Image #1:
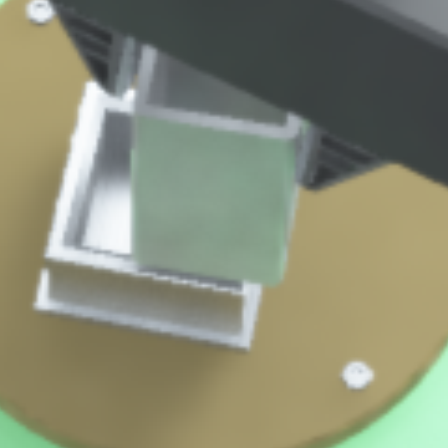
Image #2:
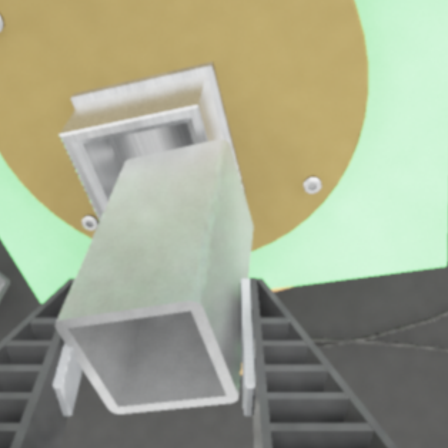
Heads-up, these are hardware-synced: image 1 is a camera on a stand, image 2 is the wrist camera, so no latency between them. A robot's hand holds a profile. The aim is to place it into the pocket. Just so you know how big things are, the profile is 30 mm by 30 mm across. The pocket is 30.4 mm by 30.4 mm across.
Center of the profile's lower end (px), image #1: [217, 206]
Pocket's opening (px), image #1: [164, 185]
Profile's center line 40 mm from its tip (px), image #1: [223, 112]
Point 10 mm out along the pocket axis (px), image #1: [165, 162]
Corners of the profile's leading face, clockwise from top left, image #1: [155, 126], [306, 151], [281, 288], [128, 262]
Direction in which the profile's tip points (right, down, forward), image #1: [0.01, 0.43, 0.90]
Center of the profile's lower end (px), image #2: [190, 197]
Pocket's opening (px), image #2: [150, 185]
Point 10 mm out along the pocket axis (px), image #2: [144, 205]
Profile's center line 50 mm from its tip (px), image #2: [161, 319]
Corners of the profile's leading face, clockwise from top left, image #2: [121, 160], [228, 137], [254, 231], [159, 248]
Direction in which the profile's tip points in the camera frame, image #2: [0.09, -0.69, 0.72]
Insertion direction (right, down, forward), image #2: [0.09, -0.69, 0.72]
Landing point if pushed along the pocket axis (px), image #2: [192, 191]
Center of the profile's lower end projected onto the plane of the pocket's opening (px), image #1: [217, 213]
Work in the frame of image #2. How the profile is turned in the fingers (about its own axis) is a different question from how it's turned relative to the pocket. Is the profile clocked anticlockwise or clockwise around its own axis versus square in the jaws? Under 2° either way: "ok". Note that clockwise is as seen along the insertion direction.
Anticlockwise
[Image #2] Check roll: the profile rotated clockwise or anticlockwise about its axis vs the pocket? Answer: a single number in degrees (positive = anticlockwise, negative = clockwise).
1.4
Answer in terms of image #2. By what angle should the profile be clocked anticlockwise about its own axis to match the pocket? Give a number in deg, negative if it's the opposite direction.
-1.4
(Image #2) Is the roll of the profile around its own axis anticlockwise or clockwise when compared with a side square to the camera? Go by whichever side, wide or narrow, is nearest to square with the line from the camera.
Anticlockwise
